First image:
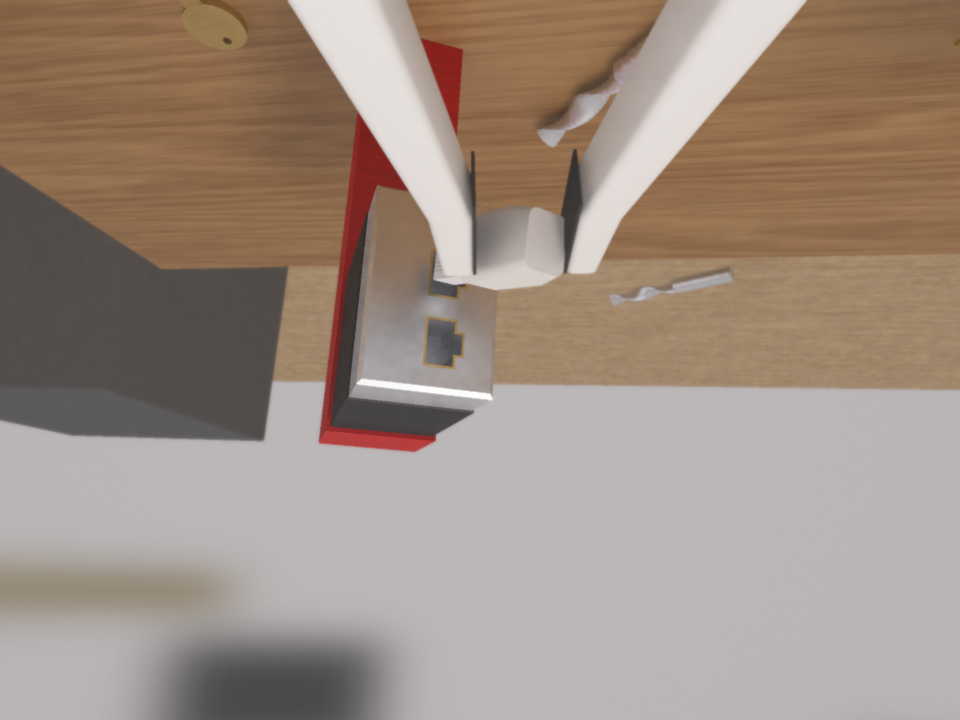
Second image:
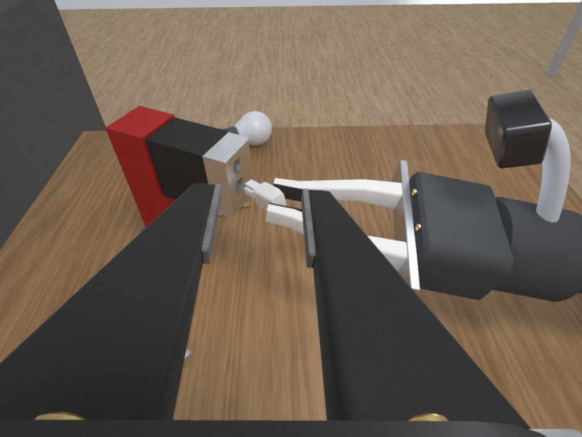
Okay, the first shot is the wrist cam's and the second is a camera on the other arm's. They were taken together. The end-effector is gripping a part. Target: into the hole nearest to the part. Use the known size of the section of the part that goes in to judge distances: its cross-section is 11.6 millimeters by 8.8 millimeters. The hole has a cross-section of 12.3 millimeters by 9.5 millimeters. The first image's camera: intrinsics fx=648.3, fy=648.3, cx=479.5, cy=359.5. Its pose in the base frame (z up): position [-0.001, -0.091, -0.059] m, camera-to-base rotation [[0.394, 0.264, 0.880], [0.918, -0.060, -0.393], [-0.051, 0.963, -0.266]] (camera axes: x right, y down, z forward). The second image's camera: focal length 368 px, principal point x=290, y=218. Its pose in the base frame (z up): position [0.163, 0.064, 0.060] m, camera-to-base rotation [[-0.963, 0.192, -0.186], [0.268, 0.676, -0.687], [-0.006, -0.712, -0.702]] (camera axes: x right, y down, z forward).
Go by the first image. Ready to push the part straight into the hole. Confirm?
Not yet. Tilt the part's rear end 22 deg left and 12 deg up in the image, pivoting on its tip. Twist it 3 deg clockwise, as seen from its rear end. Move the part 1.9 mm right and 0.6 mm down in the image. Then push it straight in.
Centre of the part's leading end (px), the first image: x=445, y=260
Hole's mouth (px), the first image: x=445, y=274
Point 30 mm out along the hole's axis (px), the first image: x=478, y=226
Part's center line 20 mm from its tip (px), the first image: x=495, y=251
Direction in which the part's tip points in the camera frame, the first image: [-0.62, -0.02, 0.78]
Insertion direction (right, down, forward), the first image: [-0.30, 0.24, 0.92]
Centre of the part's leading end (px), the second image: x=249, y=187
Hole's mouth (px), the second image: x=240, y=185
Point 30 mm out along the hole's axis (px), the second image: x=273, y=195
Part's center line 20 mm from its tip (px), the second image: x=265, y=195
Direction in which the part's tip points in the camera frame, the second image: [-0.65, -0.37, 0.66]
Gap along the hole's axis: 7.9 mm
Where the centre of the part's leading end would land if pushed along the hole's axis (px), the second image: x=241, y=184
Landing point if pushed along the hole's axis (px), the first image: x=438, y=271
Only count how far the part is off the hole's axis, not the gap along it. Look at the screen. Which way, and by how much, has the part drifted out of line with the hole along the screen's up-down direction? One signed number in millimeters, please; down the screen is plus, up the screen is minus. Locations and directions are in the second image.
-1.0 mm
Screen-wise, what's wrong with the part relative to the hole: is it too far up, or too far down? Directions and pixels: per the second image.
It's too far up on the screen.
